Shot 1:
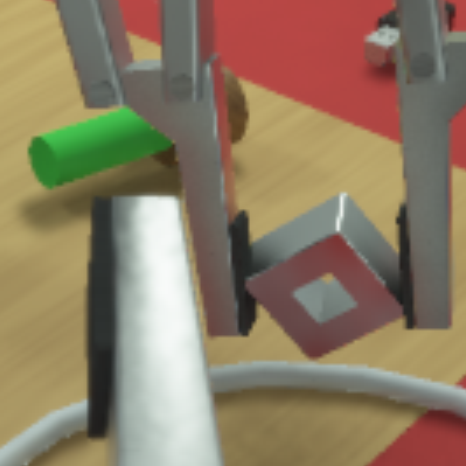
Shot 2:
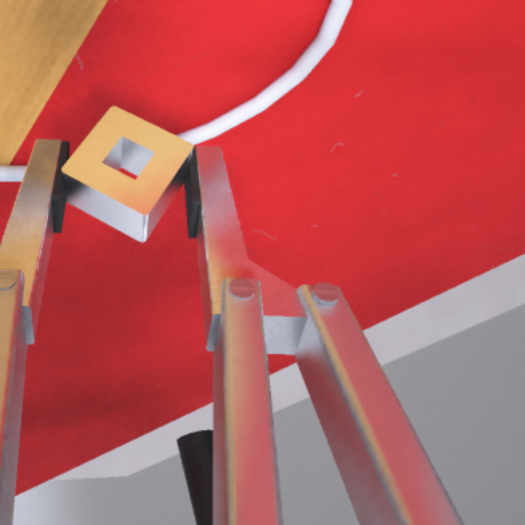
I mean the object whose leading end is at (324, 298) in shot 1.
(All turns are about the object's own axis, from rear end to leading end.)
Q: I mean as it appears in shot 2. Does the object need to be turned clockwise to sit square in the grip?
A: no

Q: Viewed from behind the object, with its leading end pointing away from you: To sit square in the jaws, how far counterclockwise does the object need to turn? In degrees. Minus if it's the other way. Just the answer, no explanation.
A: 29
